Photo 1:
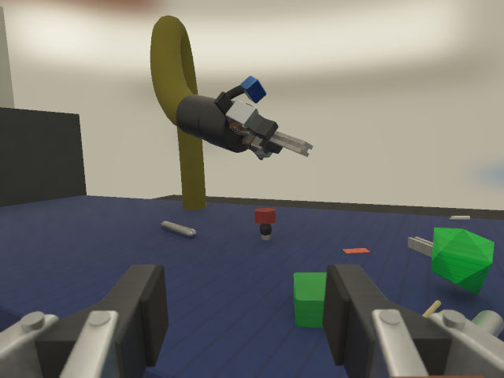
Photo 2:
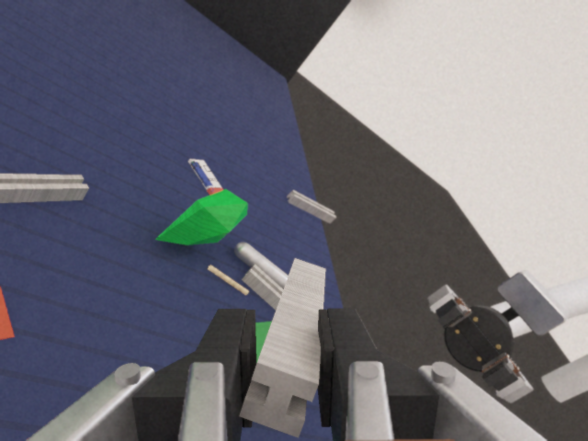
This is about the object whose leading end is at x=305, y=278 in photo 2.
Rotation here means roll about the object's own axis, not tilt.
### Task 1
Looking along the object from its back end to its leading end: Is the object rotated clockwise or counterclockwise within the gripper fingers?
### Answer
Clockwise
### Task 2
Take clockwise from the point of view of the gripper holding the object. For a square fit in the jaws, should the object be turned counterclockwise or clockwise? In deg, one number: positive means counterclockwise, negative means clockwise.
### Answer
18
